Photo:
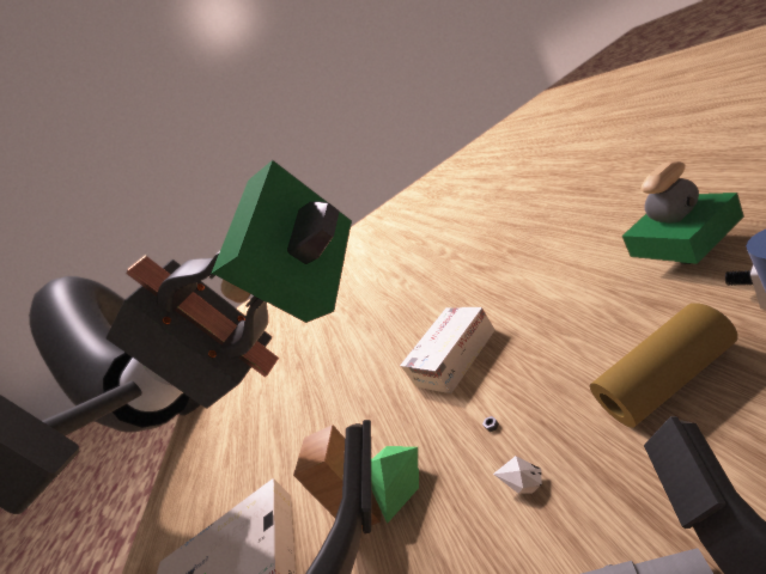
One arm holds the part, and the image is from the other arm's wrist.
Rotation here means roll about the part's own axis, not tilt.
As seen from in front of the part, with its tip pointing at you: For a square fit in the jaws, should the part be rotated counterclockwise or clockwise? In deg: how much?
Clockwise, 20°
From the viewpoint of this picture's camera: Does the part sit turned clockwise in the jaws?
No
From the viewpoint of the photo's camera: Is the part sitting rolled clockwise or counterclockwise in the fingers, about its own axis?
Counterclockwise
